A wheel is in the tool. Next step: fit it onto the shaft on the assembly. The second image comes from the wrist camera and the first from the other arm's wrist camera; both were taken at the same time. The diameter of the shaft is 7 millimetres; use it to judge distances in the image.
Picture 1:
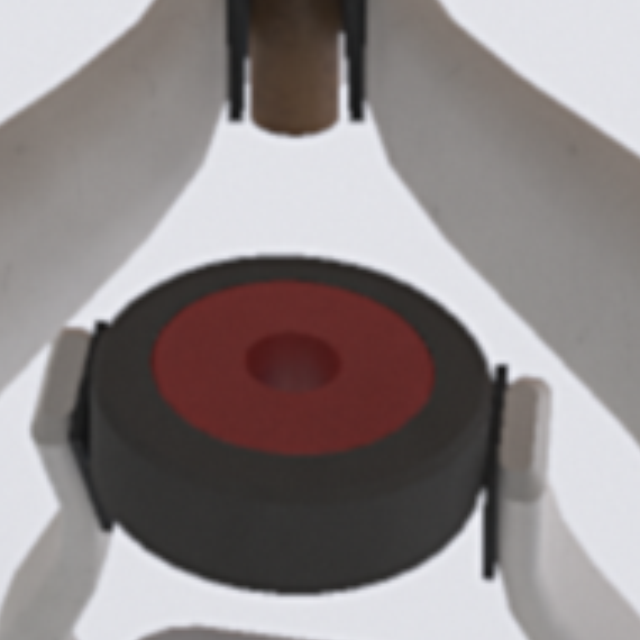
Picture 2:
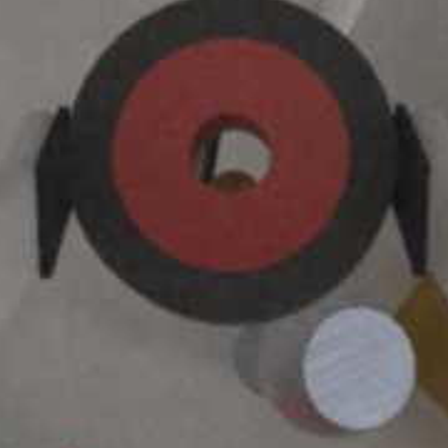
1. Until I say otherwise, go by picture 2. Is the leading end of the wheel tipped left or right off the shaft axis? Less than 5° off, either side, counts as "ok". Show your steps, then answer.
Leading end at (234, 168)
10 mm back along its center line: (230, 151)
If it were straight, that would be at (234, 150)
The difference has a component of 4.3 px left
At about 10.28 px/mm, that's 4.3 / 10.28 = 0.4 mm
Its back end leans asin(0.4 / 10) = 2° that way, so its leading end points right
=> ok
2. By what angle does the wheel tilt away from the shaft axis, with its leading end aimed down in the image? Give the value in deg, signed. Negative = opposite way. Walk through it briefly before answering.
Leading end at (234, 168)
10 mm back along its center line: (230, 151)
If it were straight, that would be at (234, 150)
The difference has a component of 1.4 px down in the image
At about 10.1 px/mm, that's 1.4 / 10.1 = 0.1 mm
Its back end leans asin(0.1 / 10) = 1° that way, so its leading end points up in the image
=> -1
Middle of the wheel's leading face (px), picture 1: (293, 361)
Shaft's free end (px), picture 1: (294, 115)
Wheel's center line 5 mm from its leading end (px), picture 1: (290, 411)
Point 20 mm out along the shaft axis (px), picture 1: (292, 334)
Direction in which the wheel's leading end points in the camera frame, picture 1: [0.05, -0.92, -0.40]
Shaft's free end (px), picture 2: (233, 198)
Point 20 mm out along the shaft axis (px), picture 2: (233, 170)
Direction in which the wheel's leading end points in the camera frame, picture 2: [0.05, 0.19, 0.98]
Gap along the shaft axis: 22.8 mm
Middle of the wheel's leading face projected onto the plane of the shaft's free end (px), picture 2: (234, 201)
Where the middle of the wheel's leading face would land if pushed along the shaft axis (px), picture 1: (295, 113)
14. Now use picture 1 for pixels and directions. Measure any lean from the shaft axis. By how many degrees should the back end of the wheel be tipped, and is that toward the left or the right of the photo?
2°, toward the right.
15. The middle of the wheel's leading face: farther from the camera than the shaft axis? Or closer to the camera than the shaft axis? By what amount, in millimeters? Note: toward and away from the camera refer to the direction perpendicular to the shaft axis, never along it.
0.3 mm farther
